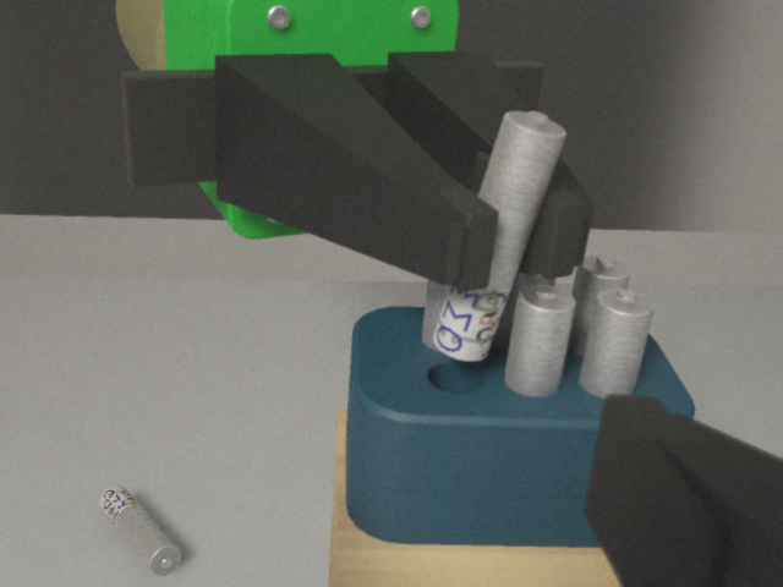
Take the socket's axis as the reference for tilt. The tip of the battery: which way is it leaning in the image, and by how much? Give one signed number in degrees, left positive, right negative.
9.9°
